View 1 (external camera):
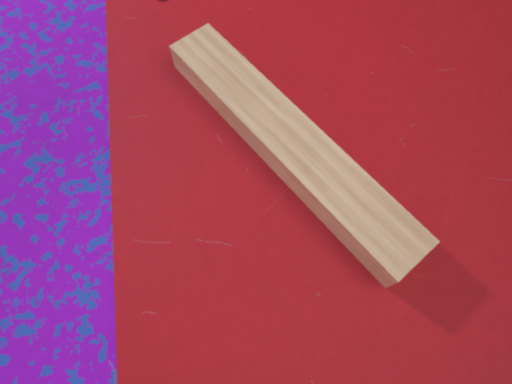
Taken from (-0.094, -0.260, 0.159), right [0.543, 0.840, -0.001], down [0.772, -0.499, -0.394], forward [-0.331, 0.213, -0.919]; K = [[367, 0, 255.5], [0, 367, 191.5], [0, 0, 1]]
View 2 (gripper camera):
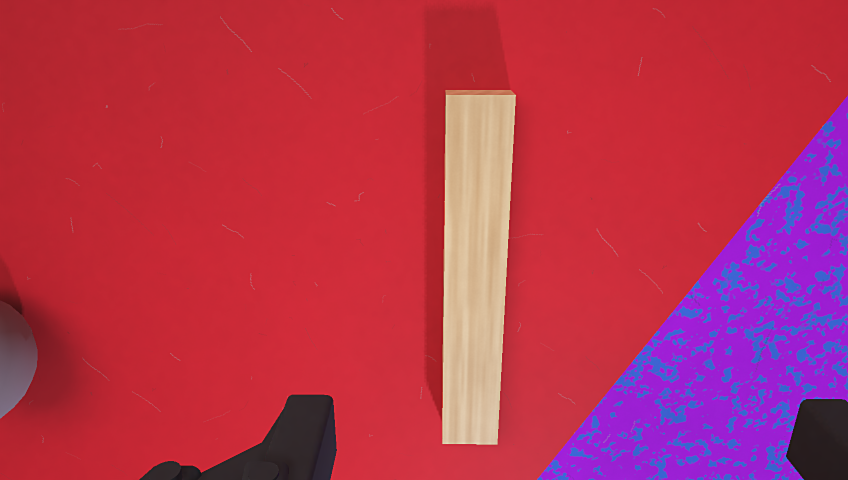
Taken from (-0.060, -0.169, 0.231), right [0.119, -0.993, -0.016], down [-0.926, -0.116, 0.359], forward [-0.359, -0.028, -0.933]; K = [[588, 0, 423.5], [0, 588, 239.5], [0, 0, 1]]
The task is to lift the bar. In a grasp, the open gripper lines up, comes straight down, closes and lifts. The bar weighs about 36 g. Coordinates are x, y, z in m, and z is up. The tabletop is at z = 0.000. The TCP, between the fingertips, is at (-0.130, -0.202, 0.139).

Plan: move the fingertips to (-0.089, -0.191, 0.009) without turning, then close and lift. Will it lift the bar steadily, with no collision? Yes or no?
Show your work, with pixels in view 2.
Open fingertips: (366, 102) and (601, 103)
Their height above the table: 0.009 m
Way in: clear.
The fingers overlap it by 0.006 m from their tips.
Width at the pads: 0.024 m
Once gripped, the pads press on it head-on.
Weight: about 36 g
Center of mass: (473, 281), 0.074 m horizontally from the middle of where it's gripped
The pads can hold that.
Answer: Yes
